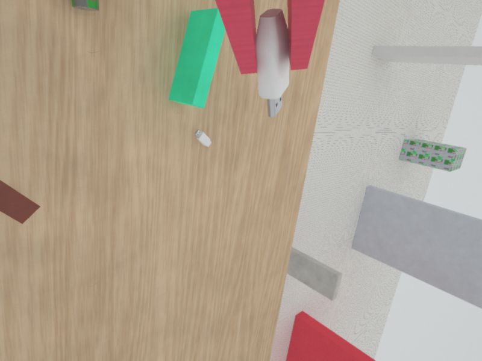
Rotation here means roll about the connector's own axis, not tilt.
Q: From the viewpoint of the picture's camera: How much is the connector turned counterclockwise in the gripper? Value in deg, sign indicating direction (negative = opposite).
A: -21
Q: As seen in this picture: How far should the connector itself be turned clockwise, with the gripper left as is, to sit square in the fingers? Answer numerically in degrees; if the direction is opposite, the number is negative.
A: -21
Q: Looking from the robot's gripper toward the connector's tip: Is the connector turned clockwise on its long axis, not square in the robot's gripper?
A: yes
